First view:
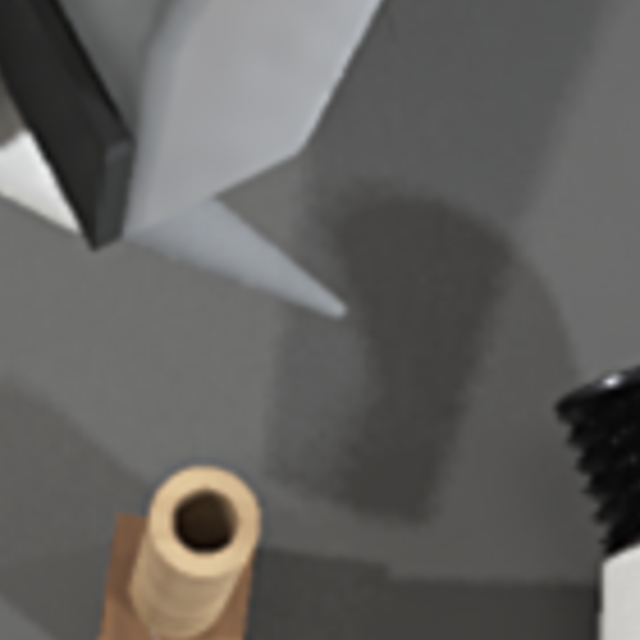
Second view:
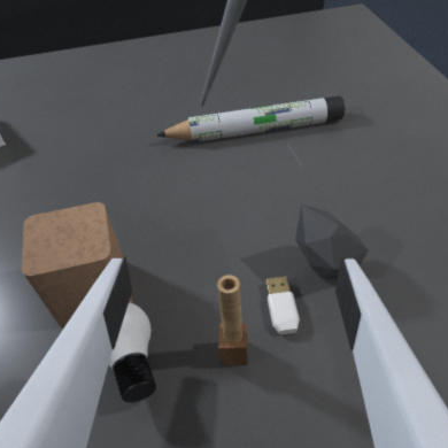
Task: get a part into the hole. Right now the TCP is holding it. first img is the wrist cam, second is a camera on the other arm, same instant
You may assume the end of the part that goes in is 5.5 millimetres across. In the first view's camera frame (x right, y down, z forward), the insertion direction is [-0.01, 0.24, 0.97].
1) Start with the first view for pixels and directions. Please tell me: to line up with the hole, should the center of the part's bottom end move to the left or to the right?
left
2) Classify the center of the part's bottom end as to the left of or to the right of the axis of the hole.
right
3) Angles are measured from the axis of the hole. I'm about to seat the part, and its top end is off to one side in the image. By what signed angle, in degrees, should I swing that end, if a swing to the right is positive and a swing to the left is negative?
24°
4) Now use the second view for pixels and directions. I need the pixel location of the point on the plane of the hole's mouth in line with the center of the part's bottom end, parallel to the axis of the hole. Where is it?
(221, 284)
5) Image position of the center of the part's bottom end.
(201, 105)
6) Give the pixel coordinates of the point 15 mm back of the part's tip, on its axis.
(220, 50)
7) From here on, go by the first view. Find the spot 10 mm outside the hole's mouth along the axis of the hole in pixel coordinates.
(212, 502)
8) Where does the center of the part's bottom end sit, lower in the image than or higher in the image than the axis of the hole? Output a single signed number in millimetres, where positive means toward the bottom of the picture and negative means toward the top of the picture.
0.2
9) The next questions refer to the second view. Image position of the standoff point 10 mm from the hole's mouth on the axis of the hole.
(227, 269)
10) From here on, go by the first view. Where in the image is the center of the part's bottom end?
(336, 309)
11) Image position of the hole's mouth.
(204, 521)
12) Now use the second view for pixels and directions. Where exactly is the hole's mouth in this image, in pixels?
(228, 284)
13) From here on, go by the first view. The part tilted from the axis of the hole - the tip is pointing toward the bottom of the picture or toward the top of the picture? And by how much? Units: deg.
2° up
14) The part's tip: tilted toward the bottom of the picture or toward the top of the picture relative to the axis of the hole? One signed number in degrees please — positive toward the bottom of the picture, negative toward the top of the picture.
-2
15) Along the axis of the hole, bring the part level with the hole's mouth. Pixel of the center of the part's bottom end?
(239, 523)
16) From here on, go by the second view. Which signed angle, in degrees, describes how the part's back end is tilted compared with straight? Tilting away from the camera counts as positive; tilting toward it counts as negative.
+3°
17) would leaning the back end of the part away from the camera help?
no
